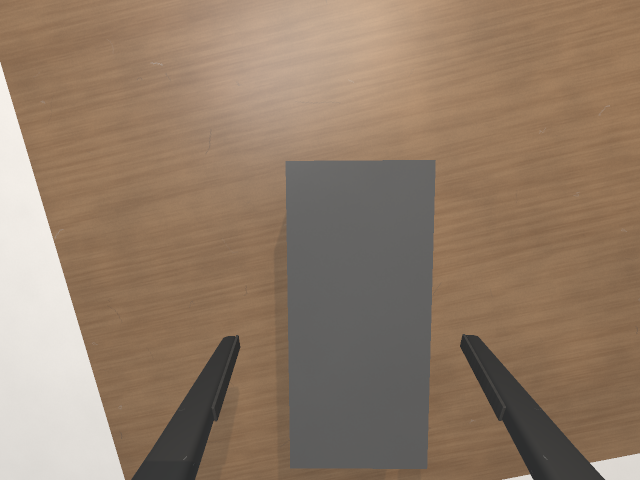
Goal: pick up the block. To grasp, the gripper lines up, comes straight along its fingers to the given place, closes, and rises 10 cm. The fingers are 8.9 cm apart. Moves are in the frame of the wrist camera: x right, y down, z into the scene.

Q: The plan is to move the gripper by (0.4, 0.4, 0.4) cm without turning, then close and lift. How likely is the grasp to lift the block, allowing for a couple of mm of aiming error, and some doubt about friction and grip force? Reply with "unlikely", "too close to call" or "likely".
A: too close to call
